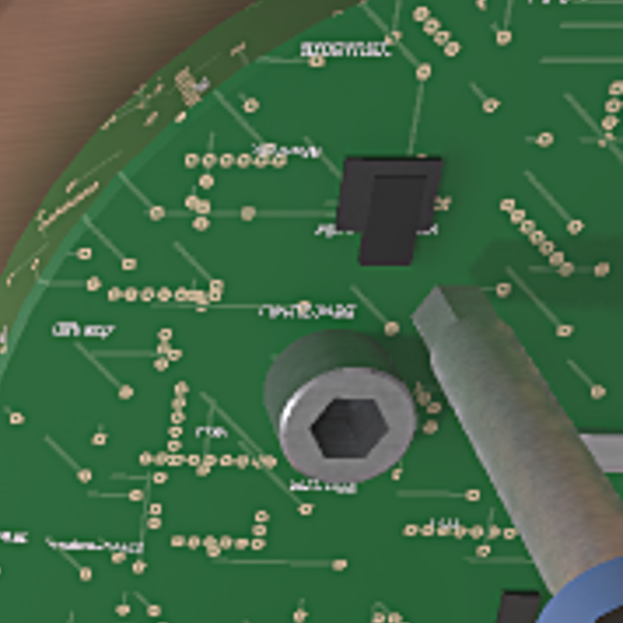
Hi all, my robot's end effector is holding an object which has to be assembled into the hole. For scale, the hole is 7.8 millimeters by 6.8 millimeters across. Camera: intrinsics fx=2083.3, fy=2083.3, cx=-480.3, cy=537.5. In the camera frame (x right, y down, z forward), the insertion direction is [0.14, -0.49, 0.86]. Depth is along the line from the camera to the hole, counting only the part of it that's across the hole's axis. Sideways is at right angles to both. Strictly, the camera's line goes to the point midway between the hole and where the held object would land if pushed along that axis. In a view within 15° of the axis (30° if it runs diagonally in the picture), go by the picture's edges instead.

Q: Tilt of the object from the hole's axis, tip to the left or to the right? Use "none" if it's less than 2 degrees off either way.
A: none

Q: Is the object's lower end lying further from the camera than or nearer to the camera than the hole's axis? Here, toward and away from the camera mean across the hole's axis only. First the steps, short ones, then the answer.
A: Tip at [451, 314], hole at [349, 428]
Gap along the axis ≈ 3.0 mm
Pushed straight in, it lands at [443, 302]
Its miss has a component of 72.1 px nearer to the camera
Scale that way ≈ 8.93 px/mm
Offset = 72.1 / 8.93 = 8.1 mm
Answer: nearer

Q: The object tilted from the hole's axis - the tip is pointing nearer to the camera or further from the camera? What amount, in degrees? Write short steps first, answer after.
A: Tip at [451, 314]
50 mm back along its center line: [590, 553]
If it were straight, that would be at [614, 573]
The difference has a component of 27.8 px nearer to the camera
At about 11.19 px/mm, that's 27.8 / 11.19 = 2.5 mm
Its rear end leans asin(2.5 / 50) = 3° that way, so its tip points further from the camera
Answer: further, 3 degrees

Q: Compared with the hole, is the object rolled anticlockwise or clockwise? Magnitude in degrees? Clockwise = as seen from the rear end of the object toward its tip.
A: anticlockwise, 1 degree

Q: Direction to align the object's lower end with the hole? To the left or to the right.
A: left

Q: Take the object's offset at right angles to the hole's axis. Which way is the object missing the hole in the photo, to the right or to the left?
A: It's missing it to the right.
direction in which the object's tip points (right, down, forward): [0.18, -0.45, 0.87]
